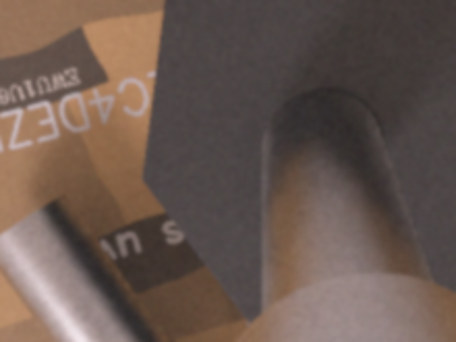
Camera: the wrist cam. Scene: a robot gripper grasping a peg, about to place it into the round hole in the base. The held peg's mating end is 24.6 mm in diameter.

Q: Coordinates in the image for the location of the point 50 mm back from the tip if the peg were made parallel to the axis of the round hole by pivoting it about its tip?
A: [336, 166]
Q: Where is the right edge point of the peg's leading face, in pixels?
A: [381, 148]
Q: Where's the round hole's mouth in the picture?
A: [328, 146]
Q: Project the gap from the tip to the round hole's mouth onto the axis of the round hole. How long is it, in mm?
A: Can't tell exactly from nearly end-on: probably 0 to 17 mm. A side view would help.
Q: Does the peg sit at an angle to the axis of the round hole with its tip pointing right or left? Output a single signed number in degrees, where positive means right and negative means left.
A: -1
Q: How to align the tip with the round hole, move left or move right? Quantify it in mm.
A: right, 2 mm
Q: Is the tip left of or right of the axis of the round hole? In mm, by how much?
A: left, 2 mm
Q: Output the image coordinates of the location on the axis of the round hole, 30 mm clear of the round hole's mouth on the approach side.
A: [337, 155]
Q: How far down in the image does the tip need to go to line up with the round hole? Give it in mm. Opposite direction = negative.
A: 0
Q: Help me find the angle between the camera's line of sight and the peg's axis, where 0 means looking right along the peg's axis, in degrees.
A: 19 deg
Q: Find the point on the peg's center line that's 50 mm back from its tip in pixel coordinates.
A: [339, 250]
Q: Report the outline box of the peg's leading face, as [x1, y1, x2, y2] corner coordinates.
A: [262, 89, 381, 203]
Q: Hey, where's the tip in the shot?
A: [321, 148]
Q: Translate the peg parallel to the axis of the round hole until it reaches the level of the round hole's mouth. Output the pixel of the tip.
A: [319, 146]
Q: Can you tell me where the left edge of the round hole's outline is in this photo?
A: [271, 146]
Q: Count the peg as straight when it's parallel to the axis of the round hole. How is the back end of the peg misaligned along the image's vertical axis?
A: Tilted down
